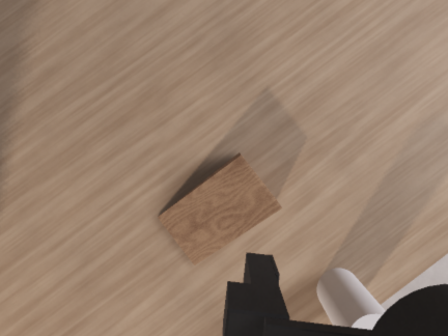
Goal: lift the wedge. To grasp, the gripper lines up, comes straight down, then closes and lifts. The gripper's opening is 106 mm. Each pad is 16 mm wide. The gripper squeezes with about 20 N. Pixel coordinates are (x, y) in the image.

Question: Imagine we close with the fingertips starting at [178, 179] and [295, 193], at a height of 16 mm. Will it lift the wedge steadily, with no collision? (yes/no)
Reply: no
